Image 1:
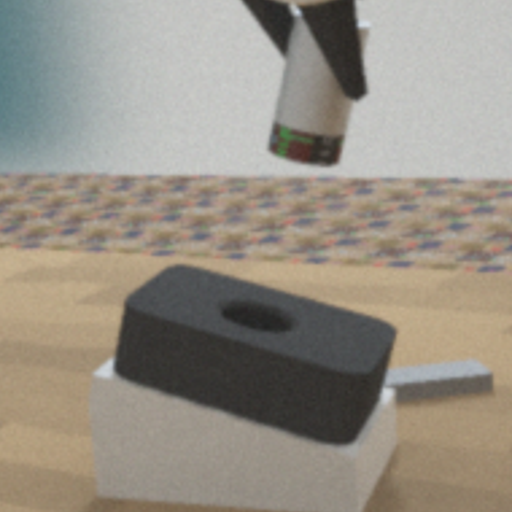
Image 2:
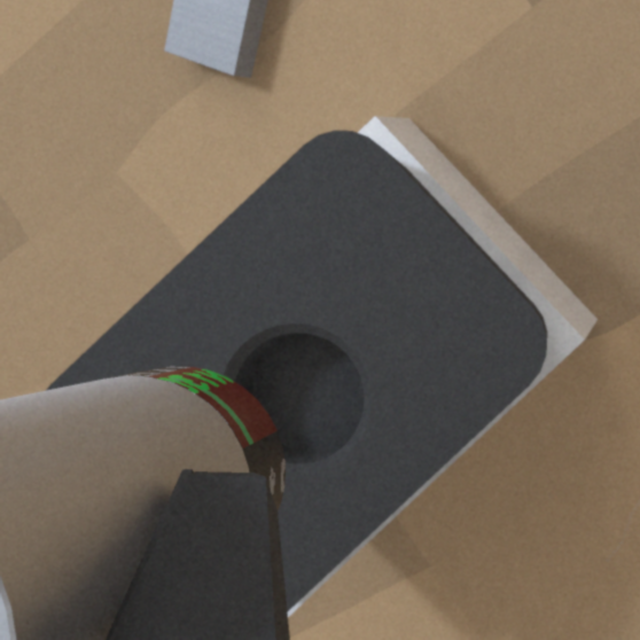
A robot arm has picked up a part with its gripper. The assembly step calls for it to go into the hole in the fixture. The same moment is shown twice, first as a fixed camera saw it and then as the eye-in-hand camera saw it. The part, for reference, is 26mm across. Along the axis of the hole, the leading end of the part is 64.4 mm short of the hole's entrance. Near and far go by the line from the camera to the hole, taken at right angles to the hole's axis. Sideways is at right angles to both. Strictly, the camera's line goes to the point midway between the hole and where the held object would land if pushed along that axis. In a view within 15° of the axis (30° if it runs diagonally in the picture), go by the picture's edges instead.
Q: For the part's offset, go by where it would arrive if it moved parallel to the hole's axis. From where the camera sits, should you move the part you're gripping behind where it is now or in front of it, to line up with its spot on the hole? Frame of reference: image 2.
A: Behind
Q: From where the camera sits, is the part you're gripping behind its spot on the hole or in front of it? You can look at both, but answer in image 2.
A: In front
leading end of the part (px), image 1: (303, 156)
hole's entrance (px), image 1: (257, 315)
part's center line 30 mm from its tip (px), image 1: (321, 74)
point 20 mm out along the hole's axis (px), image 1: (268, 266)
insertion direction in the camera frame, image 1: [-0.15, 0.94, 0.31]
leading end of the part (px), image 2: (181, 470)
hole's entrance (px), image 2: (295, 399)
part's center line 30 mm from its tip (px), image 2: (19, 550)
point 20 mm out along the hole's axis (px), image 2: (259, 415)
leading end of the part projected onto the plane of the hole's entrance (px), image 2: (328, 398)
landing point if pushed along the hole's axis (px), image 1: (267, 322)
